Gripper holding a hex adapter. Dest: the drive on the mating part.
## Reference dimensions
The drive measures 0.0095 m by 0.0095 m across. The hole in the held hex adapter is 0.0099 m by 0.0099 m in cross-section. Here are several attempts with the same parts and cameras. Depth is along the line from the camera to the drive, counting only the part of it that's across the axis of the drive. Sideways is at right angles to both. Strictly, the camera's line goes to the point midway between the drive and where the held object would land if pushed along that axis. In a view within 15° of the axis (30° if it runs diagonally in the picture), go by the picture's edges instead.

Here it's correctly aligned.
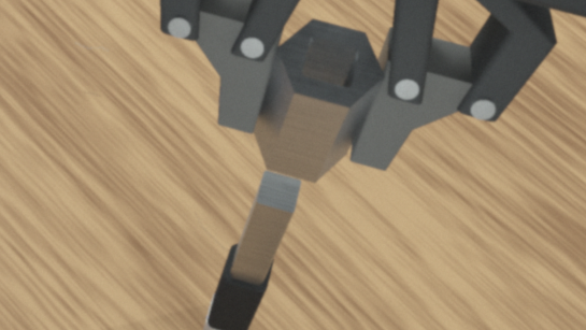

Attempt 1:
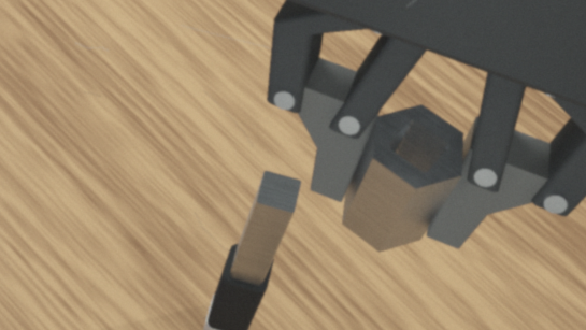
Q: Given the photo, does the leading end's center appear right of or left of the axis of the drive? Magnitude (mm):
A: right, 24.2 mm
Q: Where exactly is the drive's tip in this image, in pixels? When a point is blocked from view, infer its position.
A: (279, 191)
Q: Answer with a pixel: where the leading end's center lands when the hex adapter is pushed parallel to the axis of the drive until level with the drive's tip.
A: (380, 216)
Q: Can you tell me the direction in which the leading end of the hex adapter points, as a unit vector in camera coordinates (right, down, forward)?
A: [-0.04, 0.52, 0.85]

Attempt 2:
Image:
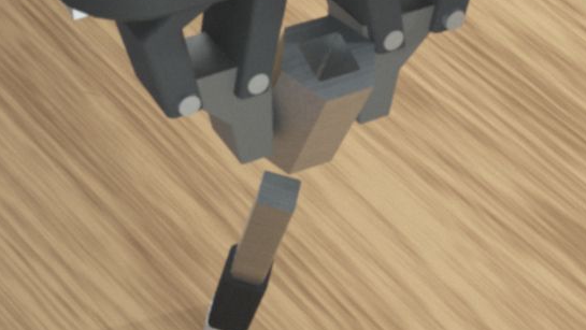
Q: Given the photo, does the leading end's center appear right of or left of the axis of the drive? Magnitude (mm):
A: left, 2.2 mm
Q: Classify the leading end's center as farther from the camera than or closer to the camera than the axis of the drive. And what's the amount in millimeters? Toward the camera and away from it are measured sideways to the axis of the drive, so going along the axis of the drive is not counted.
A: farther, 3.6 mm
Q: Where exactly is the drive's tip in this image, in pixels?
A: (279, 191)
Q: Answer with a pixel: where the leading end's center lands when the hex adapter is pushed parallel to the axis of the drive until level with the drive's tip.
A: (275, 176)
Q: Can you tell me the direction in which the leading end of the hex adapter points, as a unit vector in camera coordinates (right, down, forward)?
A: [-0.11, 0.50, 0.86]

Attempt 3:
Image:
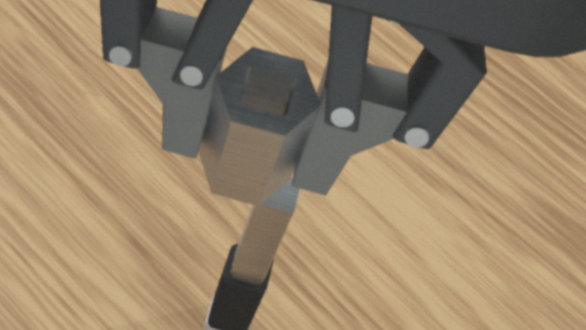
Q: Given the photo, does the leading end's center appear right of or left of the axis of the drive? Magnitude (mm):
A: left, 9.7 mm
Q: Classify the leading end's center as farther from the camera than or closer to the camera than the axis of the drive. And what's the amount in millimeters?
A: closer, 6.8 mm
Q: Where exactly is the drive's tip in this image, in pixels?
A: (279, 191)
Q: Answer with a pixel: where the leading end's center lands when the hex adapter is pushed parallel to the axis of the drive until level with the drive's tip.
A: (232, 200)
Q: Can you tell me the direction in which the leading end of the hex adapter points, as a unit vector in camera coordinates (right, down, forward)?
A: [-0.06, 0.50, 0.86]

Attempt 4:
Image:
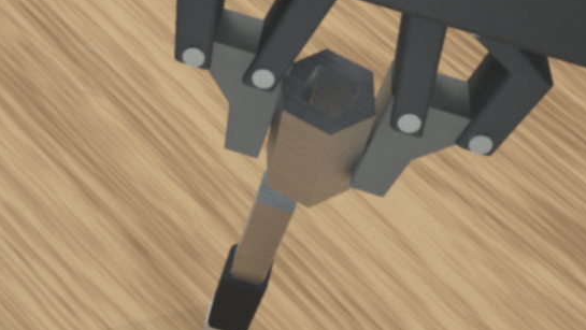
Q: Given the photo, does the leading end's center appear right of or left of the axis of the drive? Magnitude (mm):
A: right, 3.9 mm
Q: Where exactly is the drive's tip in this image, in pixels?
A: (279, 191)
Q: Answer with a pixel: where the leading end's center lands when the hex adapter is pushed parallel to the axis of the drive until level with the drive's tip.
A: (295, 195)
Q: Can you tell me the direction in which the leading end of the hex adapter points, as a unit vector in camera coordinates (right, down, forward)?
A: [0.00, 0.53, 0.85]

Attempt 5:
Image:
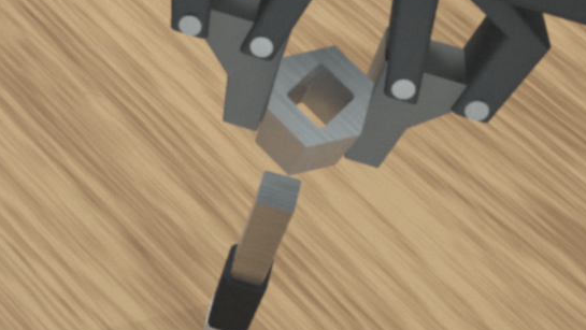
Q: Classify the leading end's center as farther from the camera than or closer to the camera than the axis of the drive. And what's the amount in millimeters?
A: farther, 4.4 mm
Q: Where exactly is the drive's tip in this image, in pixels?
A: (279, 191)
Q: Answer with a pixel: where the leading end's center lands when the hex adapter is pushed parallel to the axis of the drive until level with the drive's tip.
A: (283, 176)
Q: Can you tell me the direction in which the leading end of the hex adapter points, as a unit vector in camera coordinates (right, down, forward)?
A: [0.04, 0.22, 0.98]

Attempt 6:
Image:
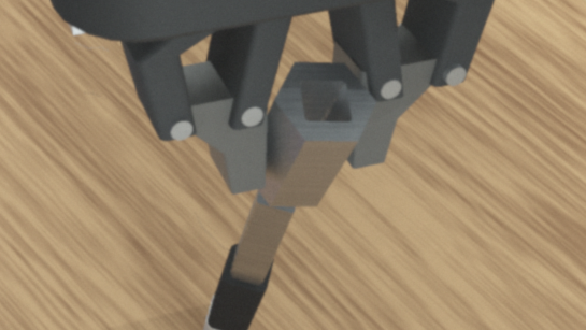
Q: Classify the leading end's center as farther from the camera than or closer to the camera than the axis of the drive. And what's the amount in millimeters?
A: closer, 1.3 mm
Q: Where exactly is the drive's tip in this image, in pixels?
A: (279, 191)
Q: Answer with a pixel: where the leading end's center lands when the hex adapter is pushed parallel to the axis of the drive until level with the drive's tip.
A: (278, 196)
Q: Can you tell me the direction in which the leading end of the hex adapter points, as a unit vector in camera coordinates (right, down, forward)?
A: [-0.11, 0.48, 0.87]
